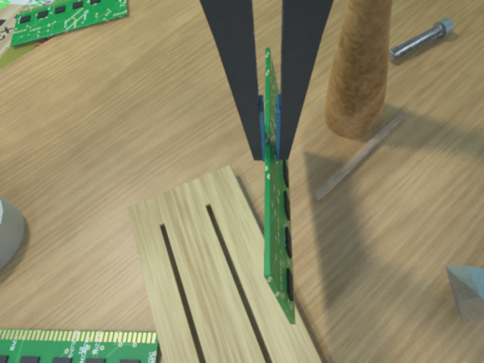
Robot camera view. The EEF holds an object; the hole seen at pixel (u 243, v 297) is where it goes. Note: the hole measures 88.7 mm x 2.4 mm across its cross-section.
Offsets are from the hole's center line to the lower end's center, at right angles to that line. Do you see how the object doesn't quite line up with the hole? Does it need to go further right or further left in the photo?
It needs to go further left.

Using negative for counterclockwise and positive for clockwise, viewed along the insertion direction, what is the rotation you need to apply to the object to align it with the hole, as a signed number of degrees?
-22.9°

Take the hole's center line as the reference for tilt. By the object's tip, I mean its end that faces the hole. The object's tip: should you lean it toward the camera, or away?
away

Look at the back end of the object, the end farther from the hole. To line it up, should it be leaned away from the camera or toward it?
Toward it

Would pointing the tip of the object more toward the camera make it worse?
Yes

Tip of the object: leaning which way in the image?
Right

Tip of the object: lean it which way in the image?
Left

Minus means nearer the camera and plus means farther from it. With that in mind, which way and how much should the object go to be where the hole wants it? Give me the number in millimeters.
-25.6 mm

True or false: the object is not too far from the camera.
False
